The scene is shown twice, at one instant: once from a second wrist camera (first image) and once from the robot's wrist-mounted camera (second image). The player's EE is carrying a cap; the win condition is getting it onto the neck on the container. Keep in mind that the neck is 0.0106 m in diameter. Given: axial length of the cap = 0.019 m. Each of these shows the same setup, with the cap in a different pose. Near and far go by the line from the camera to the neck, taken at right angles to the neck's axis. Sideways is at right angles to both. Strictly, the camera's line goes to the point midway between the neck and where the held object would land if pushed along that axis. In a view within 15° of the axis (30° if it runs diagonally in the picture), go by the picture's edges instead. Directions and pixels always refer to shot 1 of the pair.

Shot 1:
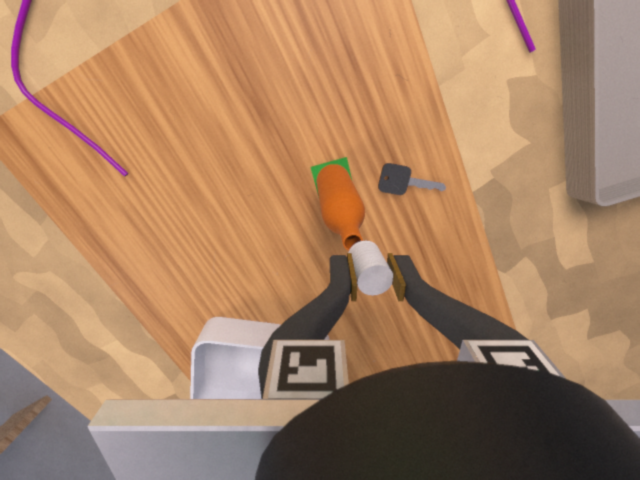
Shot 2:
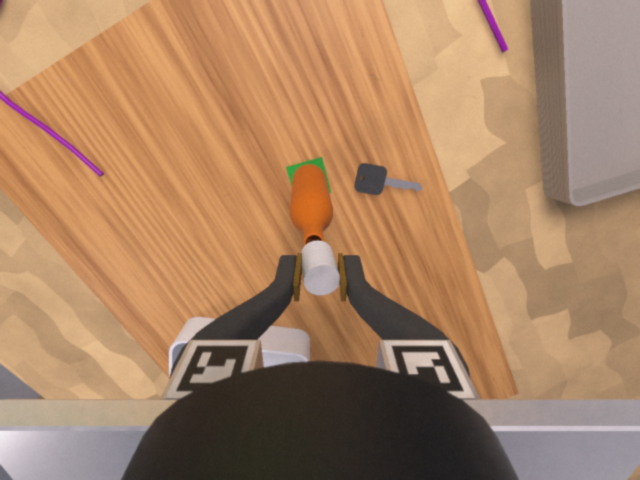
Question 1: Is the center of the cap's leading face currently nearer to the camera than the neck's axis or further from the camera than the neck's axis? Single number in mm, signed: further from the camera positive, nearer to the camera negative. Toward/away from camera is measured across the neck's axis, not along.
-7
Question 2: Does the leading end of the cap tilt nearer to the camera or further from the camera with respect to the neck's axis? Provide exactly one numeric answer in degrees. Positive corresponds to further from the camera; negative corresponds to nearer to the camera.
-2
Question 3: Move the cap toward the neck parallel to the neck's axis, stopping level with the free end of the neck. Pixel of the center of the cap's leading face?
(354, 229)

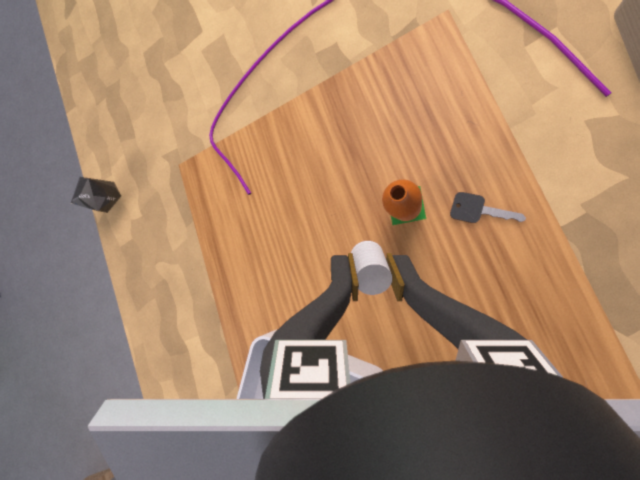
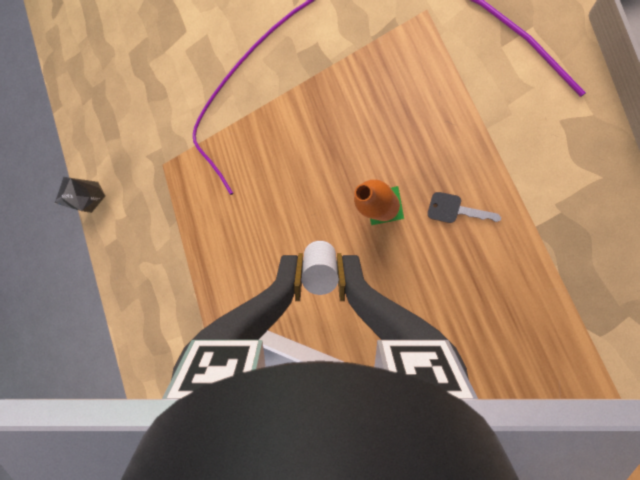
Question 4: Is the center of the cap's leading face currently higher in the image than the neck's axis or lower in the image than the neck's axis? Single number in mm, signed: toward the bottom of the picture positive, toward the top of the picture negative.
32
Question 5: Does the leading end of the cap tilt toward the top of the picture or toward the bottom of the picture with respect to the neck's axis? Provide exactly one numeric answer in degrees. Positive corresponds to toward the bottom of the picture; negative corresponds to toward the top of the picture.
-24
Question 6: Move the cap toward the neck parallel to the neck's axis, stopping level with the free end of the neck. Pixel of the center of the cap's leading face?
(381, 247)

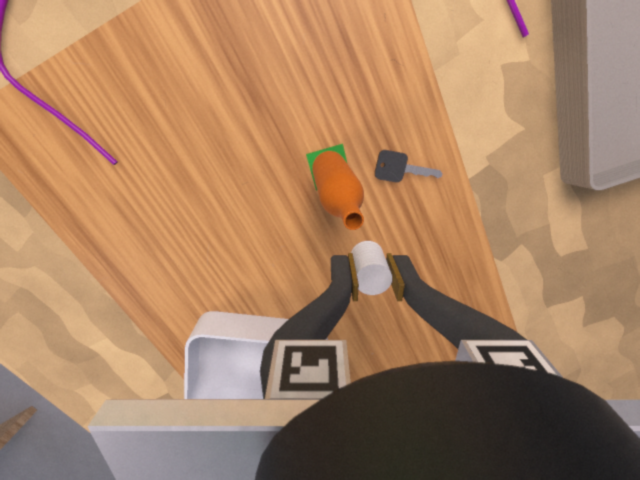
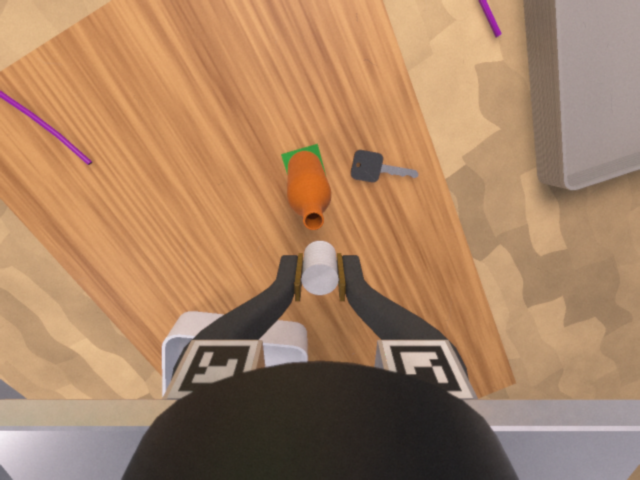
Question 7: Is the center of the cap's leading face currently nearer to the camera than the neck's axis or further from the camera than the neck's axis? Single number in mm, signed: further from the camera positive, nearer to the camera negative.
5
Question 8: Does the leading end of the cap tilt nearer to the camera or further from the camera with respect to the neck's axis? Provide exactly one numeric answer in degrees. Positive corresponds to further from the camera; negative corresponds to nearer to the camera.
2
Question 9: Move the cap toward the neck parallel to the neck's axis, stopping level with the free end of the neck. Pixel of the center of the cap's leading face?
(355, 229)

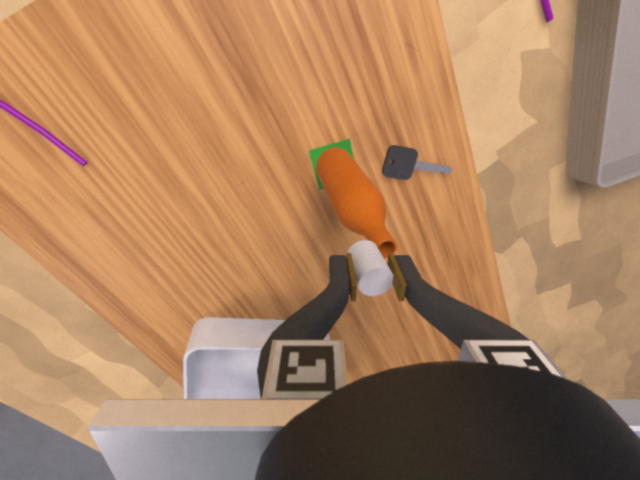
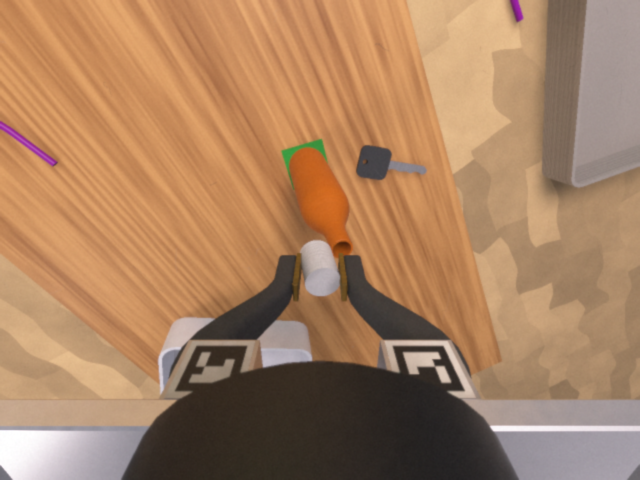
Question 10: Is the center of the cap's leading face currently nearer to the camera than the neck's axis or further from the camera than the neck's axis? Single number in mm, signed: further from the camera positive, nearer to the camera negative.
-9
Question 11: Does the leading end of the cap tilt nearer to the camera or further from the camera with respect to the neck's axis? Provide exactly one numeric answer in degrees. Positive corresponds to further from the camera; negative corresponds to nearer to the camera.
1
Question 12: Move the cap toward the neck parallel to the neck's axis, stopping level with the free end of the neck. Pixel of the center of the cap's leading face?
(359, 247)

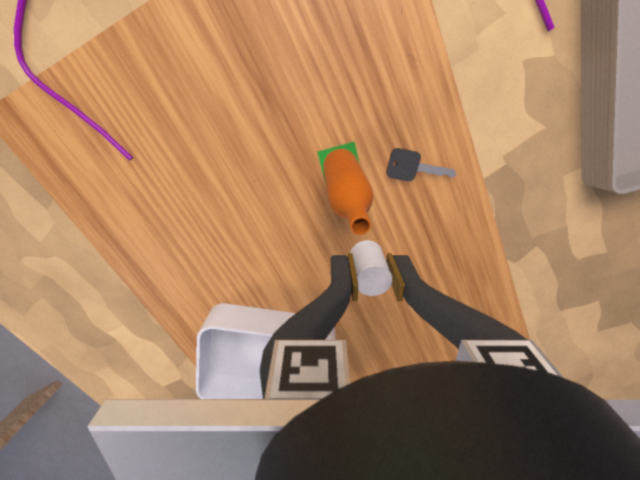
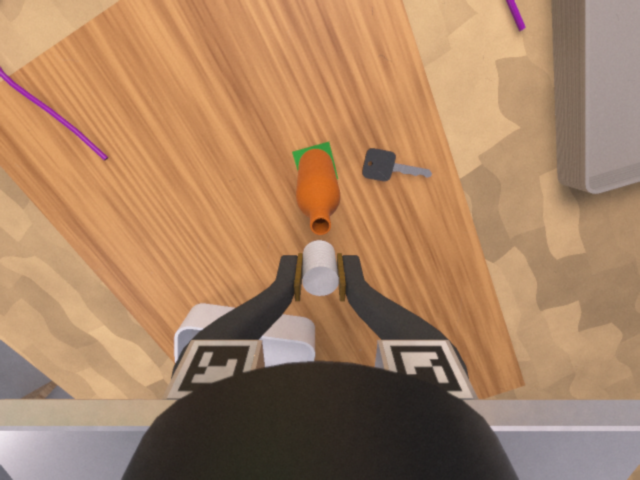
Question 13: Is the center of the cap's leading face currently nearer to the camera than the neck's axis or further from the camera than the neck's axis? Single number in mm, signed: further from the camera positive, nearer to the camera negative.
0
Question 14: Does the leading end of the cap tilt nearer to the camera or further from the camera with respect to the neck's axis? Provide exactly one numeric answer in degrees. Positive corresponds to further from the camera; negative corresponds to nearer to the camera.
-1
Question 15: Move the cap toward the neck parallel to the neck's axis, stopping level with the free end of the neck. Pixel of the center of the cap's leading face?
(357, 227)
